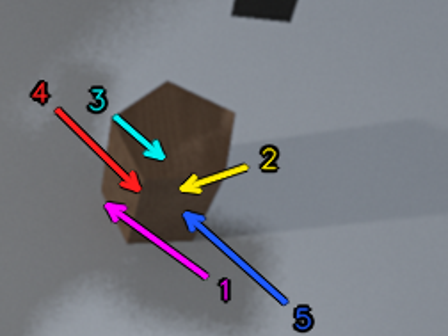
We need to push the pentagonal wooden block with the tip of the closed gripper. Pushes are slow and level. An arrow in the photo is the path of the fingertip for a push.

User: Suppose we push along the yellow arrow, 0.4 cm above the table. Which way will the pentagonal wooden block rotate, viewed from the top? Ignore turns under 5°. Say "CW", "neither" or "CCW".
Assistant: neither
